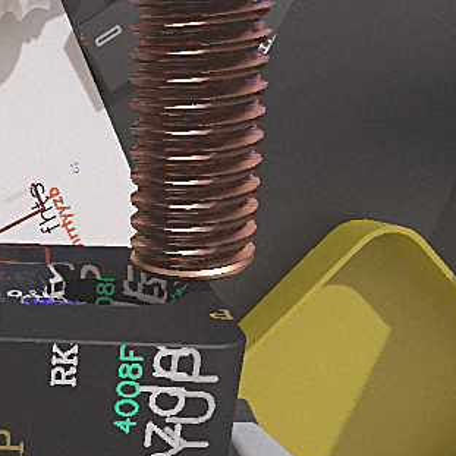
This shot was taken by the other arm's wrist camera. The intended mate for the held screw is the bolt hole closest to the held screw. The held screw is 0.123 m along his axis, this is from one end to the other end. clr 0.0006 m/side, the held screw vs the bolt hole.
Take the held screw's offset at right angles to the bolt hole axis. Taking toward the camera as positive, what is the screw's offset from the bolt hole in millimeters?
-6.4 mm
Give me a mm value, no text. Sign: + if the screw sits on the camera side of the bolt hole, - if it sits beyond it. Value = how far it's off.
-6.4
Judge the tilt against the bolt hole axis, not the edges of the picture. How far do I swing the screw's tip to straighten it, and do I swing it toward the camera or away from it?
8°, toward the camera
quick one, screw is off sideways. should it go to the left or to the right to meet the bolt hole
to the left
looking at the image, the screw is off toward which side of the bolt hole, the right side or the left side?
the right side
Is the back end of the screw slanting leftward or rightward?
It slants leftward.
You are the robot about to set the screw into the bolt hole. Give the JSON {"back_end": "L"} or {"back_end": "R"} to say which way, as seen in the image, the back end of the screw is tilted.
{"back_end": "L"}
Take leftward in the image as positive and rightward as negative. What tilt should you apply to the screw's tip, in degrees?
5°
